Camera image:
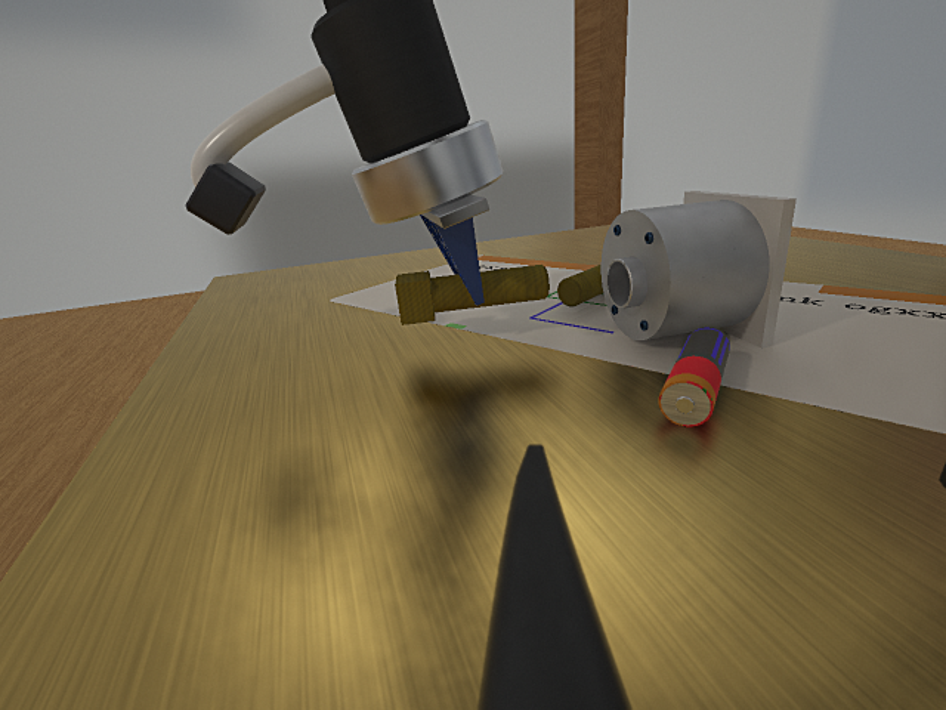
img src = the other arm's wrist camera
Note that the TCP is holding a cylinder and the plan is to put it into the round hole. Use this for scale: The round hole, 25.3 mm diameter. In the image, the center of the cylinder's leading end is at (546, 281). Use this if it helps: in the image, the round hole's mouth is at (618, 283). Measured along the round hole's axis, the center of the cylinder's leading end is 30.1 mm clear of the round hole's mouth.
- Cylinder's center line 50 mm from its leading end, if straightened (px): (467, 292)
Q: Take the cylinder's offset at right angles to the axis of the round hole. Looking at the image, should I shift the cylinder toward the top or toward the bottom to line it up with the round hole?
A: Shift it toward the bottom of the image.
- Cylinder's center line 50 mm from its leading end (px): (466, 291)
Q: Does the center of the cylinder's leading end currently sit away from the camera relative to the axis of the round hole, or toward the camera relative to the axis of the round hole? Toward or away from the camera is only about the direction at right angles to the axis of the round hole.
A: Away
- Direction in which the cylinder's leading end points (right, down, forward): [0.99, -0.13, 0.05]
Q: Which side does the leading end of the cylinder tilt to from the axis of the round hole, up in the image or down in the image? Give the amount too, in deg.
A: Down, 1°
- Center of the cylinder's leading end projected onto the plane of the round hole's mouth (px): (590, 275)
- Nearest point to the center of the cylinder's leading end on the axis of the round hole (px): (569, 290)
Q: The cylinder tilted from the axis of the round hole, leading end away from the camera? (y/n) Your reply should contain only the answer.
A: No
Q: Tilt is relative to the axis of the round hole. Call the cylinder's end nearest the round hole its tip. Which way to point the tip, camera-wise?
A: Away from the camera.
